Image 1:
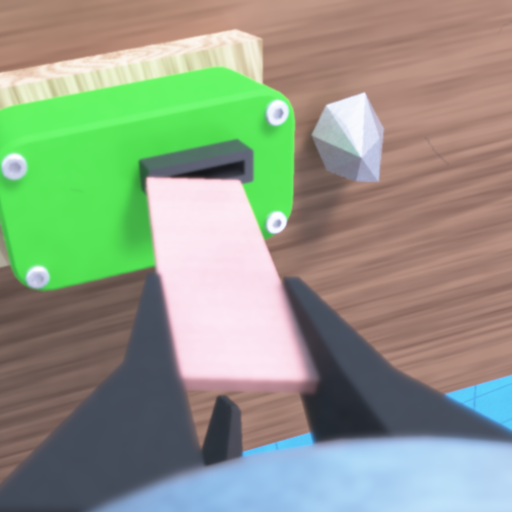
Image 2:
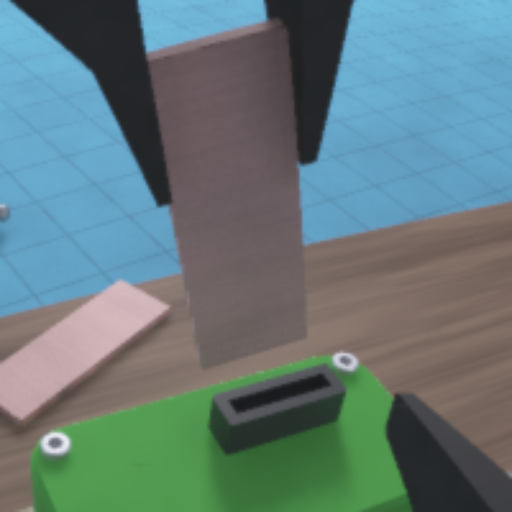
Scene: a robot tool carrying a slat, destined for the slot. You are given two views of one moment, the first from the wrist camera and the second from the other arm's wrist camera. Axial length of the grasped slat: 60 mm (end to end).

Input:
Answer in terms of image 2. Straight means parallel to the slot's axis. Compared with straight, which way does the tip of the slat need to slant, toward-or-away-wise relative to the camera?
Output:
Toward the camera
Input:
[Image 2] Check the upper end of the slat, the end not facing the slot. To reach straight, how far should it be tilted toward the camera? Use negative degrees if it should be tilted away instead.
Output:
-11°
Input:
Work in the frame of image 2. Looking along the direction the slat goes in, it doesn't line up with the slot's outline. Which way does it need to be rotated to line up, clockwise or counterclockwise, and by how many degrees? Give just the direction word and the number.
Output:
counterclockwise 9
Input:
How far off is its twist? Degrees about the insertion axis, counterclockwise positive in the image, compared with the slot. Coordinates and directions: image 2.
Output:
-9
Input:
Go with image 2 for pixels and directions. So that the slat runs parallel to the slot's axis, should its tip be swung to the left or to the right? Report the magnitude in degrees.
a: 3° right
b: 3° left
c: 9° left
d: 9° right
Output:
c
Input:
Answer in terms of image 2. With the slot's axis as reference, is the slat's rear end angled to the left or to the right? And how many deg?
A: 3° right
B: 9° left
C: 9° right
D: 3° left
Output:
B
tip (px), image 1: (192, 184)
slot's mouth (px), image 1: (202, 176)
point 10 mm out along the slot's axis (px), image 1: (219, 192)
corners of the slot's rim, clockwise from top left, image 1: (158, 178), (244, 159), (244, 174), (160, 193)
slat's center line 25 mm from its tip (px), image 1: (208, 246)
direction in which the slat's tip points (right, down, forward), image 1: [0.00, -0.56, 0.83]
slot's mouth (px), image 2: (281, 392)
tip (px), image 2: (252, 349)
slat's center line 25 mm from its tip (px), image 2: (240, 243)
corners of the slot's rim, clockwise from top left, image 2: (227, 400), (322, 372), (332, 385), (236, 414)
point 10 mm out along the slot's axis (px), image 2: (289, 351)
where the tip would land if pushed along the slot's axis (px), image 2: (246, 389)
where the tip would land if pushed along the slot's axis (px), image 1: (177, 169)
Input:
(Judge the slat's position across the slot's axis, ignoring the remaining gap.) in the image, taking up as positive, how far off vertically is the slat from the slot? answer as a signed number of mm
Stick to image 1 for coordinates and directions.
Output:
+2 mm
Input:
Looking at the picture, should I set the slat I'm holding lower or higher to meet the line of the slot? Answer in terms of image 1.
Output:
lower
